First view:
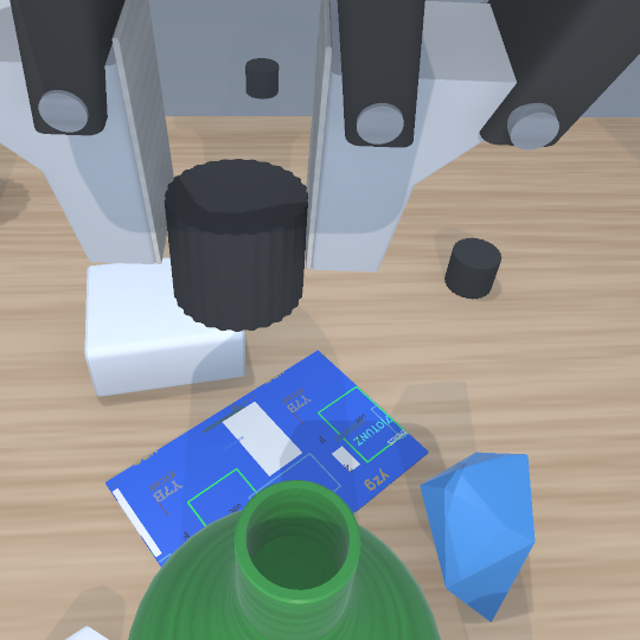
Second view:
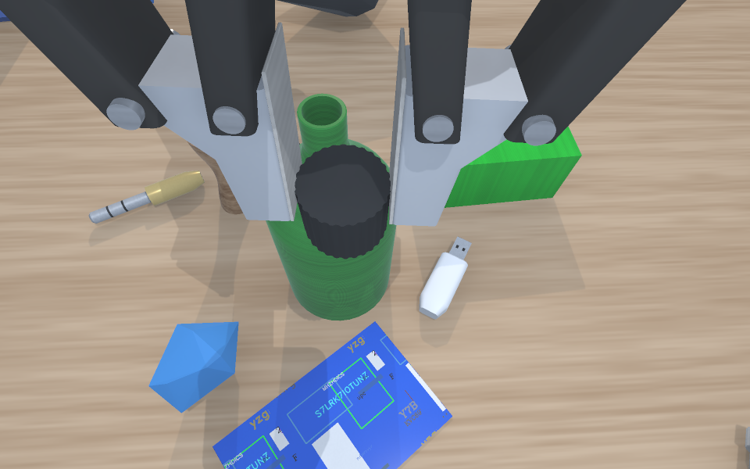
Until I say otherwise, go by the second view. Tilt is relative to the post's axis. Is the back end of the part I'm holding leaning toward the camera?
Yes.

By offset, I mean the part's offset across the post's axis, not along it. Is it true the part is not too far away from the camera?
Yes

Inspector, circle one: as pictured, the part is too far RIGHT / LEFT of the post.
Right
